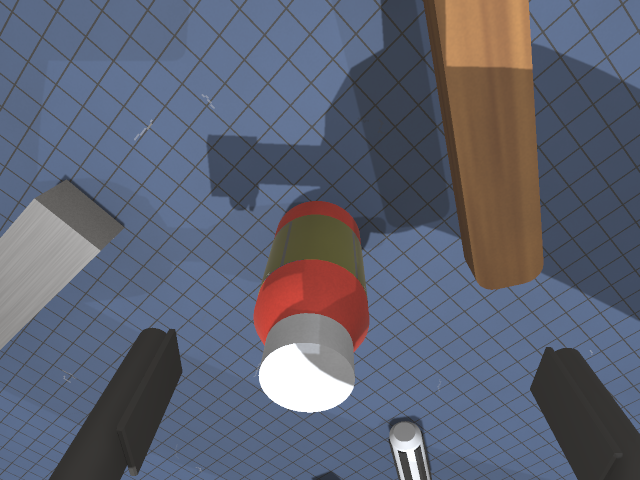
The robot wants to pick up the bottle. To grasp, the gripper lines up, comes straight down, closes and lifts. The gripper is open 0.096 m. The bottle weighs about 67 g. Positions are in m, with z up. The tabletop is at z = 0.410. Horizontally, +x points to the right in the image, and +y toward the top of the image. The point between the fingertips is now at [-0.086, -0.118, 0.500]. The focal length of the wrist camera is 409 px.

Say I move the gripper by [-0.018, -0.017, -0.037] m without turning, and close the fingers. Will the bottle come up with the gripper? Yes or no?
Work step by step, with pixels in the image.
Open fingertips: [173, 312] and [433, 325]
Their height above the table: 0.053 m
Way in: clear.
The fingers overlap it by 0.033 m from their tips.
Width at the pads: 0.040 m
Once gripped, the pads press on it head-on.
Weight: about 67 g
Center of mass: [314, 286], 0.005 m horizontally from the middle of where it's gripped
The pads can hold that.
Answer: Yes
